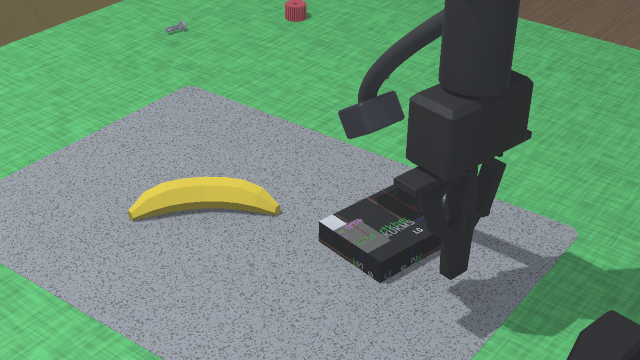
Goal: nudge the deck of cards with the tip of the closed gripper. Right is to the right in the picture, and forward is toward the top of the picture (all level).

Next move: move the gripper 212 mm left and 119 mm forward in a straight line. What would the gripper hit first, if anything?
The deck of cards
